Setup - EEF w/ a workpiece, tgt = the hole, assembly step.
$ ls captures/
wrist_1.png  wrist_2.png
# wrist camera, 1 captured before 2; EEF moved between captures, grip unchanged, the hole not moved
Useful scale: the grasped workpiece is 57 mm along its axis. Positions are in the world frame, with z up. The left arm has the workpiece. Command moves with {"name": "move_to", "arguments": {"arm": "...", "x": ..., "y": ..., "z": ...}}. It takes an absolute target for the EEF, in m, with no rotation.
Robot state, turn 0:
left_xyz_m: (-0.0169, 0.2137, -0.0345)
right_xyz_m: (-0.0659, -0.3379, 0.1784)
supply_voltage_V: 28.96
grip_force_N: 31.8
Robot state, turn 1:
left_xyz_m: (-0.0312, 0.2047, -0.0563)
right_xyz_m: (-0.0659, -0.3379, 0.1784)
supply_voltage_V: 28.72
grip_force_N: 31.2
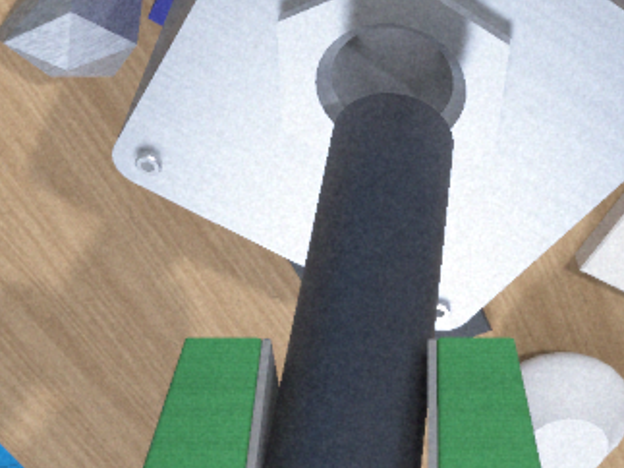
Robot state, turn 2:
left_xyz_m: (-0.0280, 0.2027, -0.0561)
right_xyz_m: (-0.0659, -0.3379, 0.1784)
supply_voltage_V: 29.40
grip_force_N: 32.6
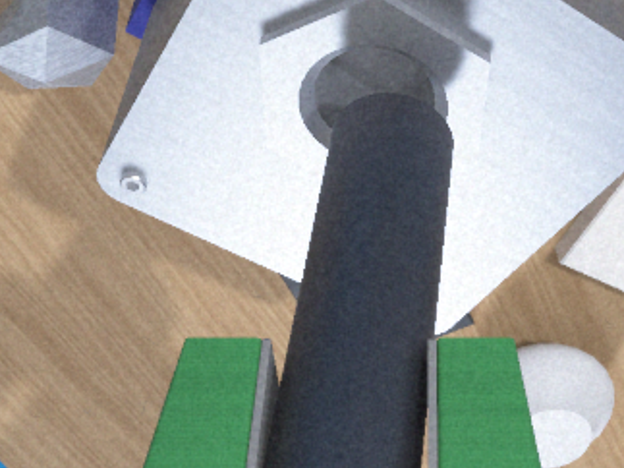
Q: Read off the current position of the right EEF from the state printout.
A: (-0.0659, -0.3379, 0.1784)
